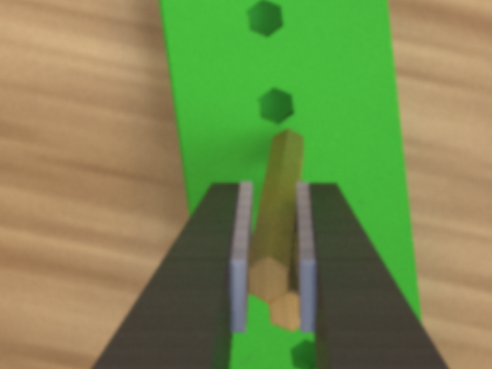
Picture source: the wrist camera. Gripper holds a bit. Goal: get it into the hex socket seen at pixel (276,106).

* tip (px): (288, 144)
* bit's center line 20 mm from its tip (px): (279, 202)
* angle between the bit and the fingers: 3°
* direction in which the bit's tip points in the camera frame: [0.05, -0.18, 0.98]

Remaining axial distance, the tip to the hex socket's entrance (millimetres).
Unclear from nearly end-on: about 0 to 12 mm. A side view would settle it.
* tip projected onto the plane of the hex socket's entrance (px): (288, 143)
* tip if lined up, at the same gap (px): (276, 106)

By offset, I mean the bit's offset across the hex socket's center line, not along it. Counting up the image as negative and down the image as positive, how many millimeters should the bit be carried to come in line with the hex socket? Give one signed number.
-5 mm

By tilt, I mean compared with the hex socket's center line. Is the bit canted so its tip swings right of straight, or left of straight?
Right

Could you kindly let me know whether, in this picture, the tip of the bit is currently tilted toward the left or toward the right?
The tip is tilted toward the right.

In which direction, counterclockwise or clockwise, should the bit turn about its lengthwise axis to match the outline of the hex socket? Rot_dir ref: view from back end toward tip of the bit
counterclockwise

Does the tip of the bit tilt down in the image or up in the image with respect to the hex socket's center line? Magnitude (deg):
1° up
